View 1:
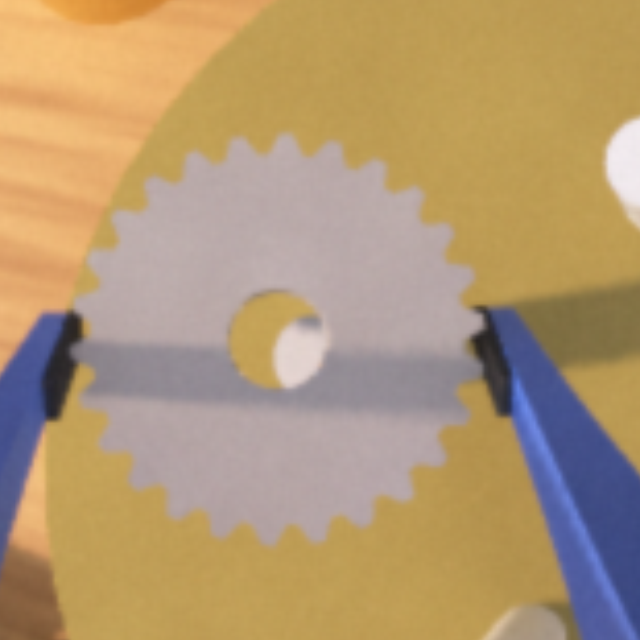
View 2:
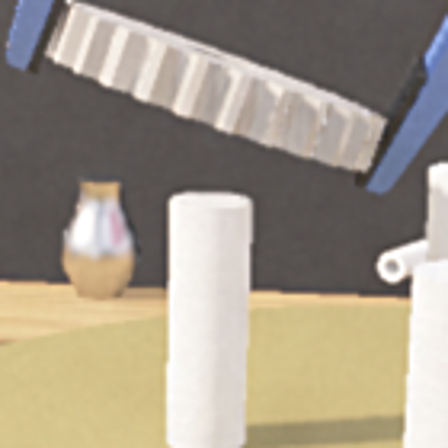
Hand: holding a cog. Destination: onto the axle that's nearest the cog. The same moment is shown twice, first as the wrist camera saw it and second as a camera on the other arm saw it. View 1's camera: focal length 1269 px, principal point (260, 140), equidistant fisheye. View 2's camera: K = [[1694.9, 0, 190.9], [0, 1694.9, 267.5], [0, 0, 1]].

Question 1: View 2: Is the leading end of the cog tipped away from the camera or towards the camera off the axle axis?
Towards
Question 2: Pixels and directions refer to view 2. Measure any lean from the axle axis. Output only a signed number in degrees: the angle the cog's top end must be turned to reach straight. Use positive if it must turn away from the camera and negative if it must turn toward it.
-4
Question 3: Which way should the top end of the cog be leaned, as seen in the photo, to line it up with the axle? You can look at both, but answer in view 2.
Left
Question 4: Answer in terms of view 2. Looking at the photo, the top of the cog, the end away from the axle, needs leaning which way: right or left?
left
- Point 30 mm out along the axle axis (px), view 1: (245, 356)
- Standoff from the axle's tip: 14.6 mm
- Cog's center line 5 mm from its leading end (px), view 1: (277, 339)
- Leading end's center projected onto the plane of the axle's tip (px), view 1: (309, 342)
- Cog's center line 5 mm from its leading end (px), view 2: (217, 81)
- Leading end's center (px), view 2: (206, 110)
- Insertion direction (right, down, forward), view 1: [0.34, 0.17, 0.93]
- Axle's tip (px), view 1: (314, 357)
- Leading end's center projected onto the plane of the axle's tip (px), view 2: (204, 197)
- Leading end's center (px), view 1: (277, 341)
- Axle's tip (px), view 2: (211, 200)
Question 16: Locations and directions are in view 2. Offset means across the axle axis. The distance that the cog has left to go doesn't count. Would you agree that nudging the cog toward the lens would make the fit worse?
No
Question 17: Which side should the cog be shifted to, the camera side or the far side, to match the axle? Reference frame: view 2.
The camera side, 2.1 mm.
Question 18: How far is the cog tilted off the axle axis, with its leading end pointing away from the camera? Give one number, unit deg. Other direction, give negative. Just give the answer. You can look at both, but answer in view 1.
+19
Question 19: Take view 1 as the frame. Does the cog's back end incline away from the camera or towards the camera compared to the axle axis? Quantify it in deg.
Towards, 19 degrees
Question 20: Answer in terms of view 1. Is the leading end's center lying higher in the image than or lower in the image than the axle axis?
Higher
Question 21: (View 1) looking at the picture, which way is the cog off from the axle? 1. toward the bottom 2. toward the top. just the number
2
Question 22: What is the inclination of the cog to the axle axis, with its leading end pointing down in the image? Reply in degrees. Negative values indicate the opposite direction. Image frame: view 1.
+2
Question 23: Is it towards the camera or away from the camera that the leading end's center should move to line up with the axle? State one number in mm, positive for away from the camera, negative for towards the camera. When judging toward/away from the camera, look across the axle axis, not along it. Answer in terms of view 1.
-1.0
